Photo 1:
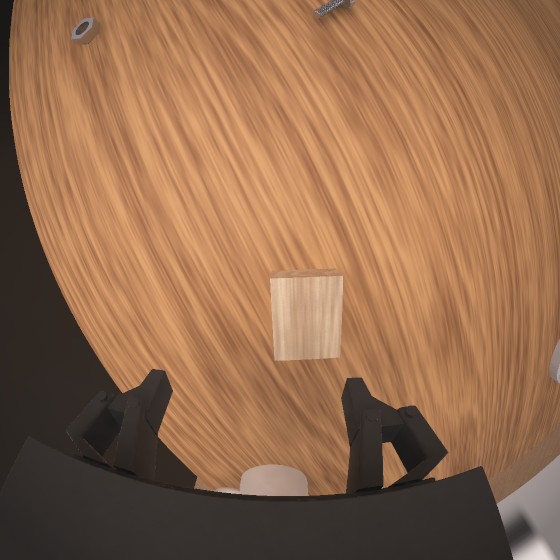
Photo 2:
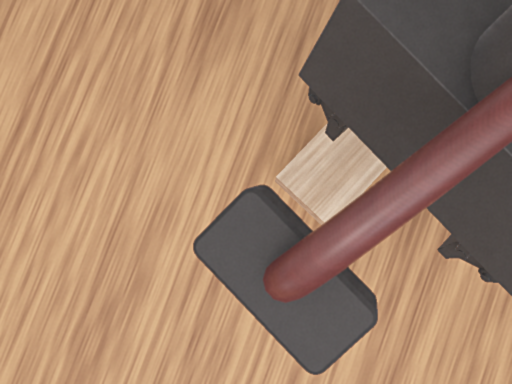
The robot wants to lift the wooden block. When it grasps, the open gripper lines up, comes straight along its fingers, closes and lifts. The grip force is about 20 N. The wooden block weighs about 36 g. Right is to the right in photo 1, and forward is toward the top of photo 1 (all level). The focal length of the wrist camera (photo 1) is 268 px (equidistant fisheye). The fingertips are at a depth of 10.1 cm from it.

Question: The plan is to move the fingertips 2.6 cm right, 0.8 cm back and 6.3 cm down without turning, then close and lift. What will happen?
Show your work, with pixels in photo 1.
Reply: Open fingertips: (247, 337) and (361, 338)
Their height above the table: 3.1 cm
Way in: clear.
Between the pads: nothing. They close 0.6 cm short of it.
Answer: The fingers miss it, and close on air.
